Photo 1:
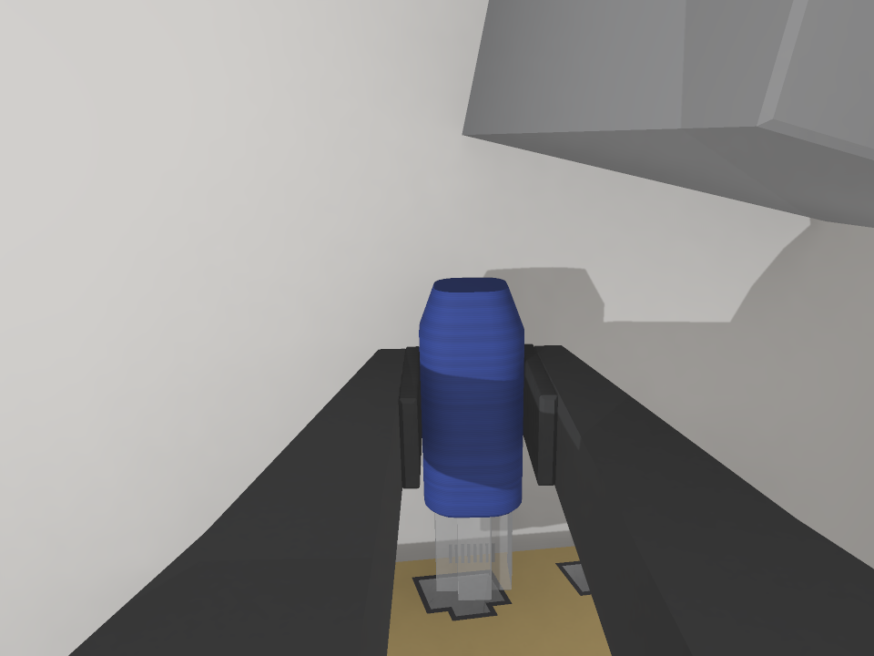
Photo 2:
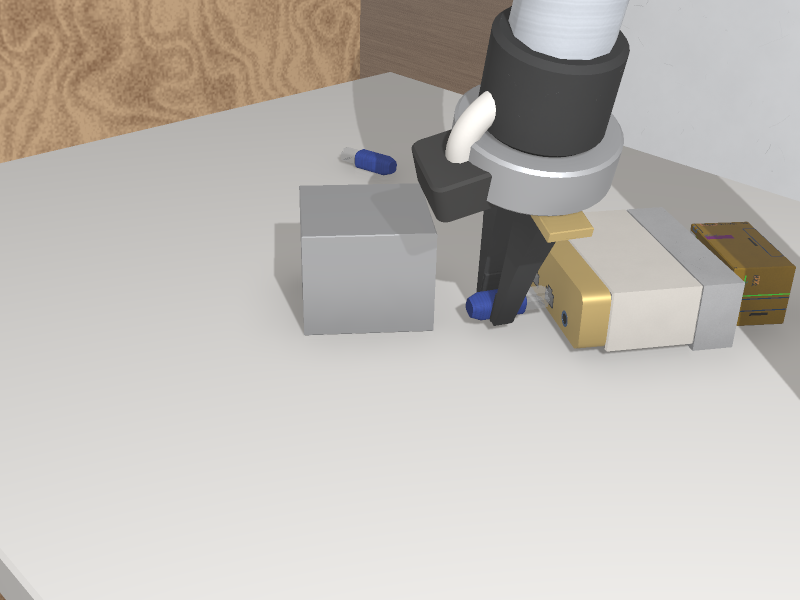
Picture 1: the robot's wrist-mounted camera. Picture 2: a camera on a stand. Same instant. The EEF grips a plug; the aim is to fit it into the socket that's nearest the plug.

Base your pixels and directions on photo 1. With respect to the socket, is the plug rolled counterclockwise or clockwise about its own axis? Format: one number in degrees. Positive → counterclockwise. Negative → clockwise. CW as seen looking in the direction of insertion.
-17
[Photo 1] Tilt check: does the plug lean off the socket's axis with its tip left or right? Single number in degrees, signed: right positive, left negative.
7
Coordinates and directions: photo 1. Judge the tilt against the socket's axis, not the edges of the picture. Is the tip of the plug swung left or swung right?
It's swung right.
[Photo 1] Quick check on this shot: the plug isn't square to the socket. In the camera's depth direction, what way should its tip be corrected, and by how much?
Toward the camera, 3°
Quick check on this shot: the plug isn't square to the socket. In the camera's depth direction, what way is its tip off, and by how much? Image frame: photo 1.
Away from the camera, 3°
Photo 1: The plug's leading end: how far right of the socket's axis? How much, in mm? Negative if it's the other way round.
1.6
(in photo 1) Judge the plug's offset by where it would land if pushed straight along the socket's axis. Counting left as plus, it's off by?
-1.6 mm
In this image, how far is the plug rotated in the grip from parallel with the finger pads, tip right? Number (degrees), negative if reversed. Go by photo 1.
0
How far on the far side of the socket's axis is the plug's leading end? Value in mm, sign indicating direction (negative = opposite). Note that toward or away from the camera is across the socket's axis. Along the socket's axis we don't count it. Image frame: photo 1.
0.7
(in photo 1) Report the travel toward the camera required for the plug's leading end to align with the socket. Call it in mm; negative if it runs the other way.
0.7
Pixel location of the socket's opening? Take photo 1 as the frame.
x=461, y=590
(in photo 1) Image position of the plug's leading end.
x=473, y=578
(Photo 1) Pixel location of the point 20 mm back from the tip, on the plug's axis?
x=472, y=464
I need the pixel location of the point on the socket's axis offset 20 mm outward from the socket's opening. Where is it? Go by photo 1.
x=475, y=476
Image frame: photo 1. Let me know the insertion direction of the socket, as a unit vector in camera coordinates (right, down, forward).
[-0.10, 0.96, 0.25]
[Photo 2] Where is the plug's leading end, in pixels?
x=544, y=296
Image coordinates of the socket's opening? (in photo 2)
x=549, y=297
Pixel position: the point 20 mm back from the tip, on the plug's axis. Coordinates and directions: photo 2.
x=513, y=300
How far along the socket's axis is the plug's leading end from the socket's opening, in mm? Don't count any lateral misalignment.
2.1 mm
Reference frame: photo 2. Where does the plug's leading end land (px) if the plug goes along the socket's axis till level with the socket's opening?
x=548, y=295
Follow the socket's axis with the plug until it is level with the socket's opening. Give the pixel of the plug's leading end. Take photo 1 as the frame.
x=471, y=589
